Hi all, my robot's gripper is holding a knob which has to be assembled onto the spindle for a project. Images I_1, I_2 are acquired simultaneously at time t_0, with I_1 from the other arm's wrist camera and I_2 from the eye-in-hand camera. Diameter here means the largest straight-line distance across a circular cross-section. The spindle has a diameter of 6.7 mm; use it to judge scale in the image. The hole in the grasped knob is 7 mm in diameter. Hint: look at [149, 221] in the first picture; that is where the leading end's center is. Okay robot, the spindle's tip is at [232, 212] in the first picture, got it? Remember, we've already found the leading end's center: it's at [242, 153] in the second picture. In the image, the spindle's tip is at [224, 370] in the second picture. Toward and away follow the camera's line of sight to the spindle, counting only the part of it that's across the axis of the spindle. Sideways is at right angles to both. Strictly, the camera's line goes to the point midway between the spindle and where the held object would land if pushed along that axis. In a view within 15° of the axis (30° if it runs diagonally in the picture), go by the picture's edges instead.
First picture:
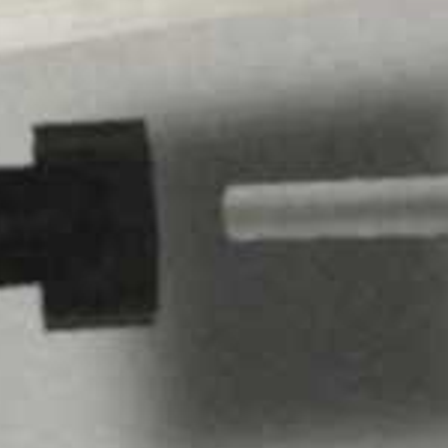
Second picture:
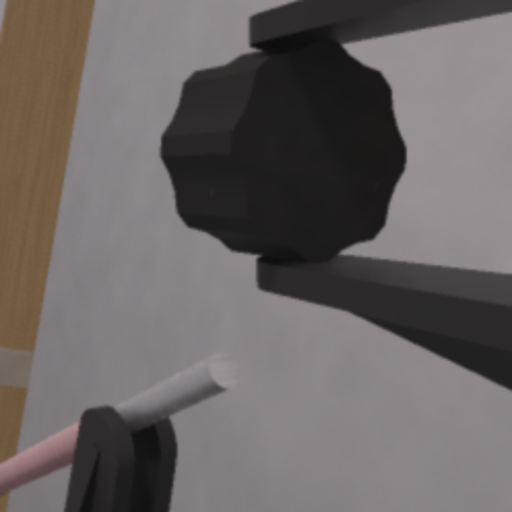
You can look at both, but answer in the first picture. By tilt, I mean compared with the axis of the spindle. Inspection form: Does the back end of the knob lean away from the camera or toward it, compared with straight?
The back end leans 29° toward the camera.
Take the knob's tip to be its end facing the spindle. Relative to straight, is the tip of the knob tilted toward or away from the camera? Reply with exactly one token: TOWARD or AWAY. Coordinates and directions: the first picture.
AWAY
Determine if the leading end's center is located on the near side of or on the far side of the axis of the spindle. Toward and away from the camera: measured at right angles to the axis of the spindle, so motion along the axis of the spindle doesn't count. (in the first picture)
Far side
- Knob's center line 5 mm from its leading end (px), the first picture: [119, 223]
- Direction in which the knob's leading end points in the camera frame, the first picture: [1.00, -0.05, 0.05]
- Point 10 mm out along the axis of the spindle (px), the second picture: [257, 354]
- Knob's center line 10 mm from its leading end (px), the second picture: [283, 152]
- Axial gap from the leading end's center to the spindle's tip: 26.1 mm
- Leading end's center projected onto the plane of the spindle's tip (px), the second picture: [167, 218]
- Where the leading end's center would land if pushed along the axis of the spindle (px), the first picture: [303, 216]
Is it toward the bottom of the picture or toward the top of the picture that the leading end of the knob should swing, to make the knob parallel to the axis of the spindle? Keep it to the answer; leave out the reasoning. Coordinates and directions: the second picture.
Down
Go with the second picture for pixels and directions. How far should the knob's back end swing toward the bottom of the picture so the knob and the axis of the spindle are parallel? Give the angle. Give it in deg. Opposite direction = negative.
-26
